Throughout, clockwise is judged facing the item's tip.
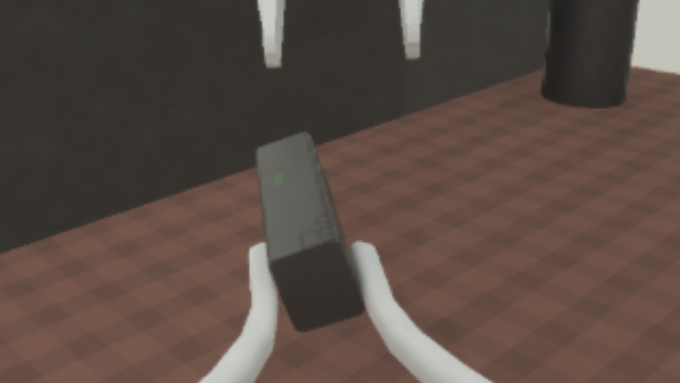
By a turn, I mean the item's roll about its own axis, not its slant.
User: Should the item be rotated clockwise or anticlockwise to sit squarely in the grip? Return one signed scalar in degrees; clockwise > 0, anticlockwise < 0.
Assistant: -20.7

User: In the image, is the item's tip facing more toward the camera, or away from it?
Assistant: Away

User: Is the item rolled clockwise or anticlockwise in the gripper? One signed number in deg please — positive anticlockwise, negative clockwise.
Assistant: -20.7
